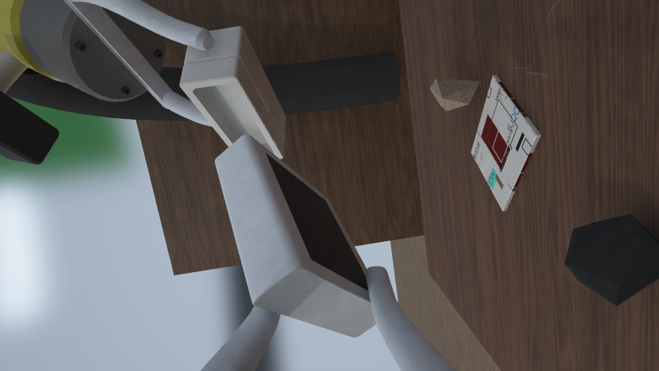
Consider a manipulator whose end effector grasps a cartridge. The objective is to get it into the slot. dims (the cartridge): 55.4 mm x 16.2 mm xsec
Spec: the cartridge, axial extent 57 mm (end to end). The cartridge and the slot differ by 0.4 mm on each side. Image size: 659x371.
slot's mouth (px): [239, 127]
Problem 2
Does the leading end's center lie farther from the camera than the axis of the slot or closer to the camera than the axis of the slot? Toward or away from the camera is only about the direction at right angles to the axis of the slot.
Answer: closer
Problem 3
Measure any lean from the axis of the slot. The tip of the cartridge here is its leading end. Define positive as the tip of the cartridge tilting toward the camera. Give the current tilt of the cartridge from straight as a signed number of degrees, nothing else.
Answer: -24
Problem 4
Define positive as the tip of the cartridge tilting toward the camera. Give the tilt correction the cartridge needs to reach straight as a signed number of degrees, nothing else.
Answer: 24
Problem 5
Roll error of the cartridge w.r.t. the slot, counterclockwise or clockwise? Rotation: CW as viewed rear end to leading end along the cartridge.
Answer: counterclockwise
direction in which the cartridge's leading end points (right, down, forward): [-0.37, -0.65, 0.67]
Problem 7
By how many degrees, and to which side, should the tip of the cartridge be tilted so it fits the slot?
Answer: 16° to the right
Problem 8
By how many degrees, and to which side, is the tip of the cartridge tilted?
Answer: 16° to the left
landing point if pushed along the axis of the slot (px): [282, 115]
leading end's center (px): [279, 183]
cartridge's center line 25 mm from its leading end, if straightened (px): [275, 245]
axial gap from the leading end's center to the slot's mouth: 32.6 mm
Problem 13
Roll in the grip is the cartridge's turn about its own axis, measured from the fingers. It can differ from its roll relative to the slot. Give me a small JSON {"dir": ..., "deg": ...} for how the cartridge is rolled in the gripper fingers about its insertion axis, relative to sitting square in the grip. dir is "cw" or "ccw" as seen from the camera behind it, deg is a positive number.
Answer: {"dir": "ccw", "deg": 34}
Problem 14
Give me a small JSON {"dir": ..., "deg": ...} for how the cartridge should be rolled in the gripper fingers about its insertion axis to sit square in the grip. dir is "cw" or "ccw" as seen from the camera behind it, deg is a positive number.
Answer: {"dir": "cw", "deg": 34}
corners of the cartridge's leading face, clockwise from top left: [211, 161], [246, 131], [331, 200], [303, 222]
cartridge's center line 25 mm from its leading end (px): [298, 229]
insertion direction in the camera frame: [-0.01, -0.90, 0.44]
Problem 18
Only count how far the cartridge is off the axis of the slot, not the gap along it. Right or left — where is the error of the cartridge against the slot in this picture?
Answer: Right
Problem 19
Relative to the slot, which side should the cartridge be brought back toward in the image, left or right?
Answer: Left
